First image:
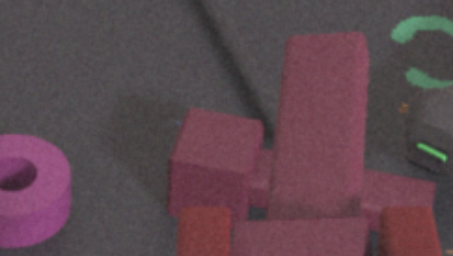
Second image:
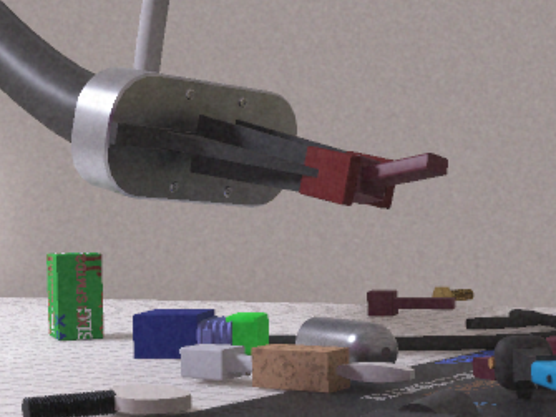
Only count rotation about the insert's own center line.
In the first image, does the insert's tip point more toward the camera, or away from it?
away
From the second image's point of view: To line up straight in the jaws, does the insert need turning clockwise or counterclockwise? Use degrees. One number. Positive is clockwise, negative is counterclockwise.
-10.9
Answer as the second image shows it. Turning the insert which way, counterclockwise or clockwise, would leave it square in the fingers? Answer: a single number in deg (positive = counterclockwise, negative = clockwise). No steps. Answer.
10.9
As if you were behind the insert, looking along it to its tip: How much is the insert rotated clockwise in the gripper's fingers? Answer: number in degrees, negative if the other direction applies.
-10.9
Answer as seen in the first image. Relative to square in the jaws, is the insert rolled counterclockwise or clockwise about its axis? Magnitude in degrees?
counterclockwise, 10.9°
